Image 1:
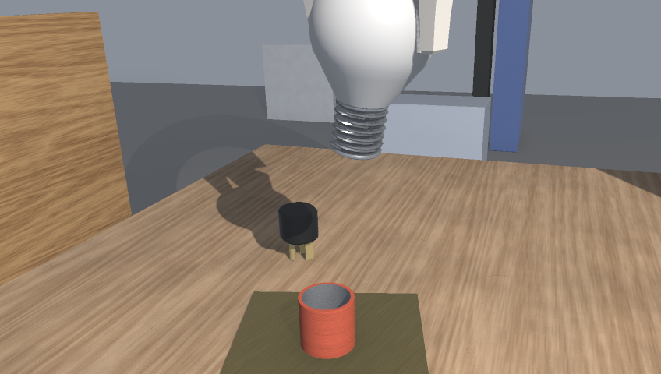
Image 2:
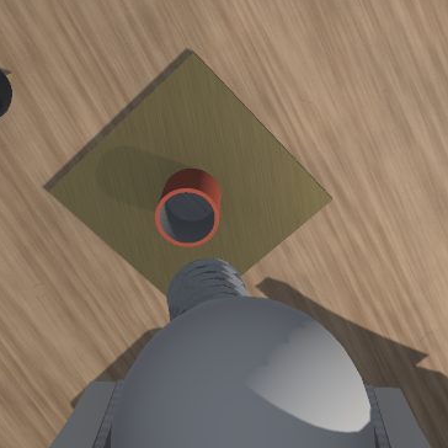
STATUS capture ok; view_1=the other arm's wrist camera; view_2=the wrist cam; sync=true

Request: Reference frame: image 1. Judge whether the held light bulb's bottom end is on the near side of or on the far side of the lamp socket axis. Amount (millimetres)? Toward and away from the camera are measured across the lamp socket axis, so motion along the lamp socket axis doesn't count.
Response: near side, 2.3 mm
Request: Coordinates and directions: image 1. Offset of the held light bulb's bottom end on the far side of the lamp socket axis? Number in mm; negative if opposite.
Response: -2.3
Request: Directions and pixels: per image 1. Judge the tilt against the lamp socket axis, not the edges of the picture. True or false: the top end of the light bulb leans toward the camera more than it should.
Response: True
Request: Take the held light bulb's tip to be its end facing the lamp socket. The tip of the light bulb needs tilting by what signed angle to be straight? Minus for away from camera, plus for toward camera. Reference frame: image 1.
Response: +8°
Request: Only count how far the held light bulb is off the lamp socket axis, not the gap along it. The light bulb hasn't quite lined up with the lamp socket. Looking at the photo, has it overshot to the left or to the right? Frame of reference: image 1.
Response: It has overshot to the right.
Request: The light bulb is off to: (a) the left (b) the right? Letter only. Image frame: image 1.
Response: b
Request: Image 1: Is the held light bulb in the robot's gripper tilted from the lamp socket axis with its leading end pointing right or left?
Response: left
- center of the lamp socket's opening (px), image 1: (326, 296)
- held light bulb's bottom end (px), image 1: (355, 149)
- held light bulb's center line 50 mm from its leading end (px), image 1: (370, 48)
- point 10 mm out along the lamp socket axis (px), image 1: (325, 280)
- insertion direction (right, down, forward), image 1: [0.03, 0.94, 0.33]
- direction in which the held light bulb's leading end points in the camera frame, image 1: [-0.11, 0.89, 0.45]
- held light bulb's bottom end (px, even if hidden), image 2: (205, 291)
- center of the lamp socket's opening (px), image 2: (187, 218)
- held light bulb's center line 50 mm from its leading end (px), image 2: (235, 399)
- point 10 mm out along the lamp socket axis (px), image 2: (185, 227)
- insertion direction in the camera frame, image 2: [-0.03, -0.30, 0.95]
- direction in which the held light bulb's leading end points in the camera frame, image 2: [-0.22, -0.27, 0.94]
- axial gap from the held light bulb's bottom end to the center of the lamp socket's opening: 83.2 mm
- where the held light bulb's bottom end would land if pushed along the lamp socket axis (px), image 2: (214, 196)
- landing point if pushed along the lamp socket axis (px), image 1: (358, 297)
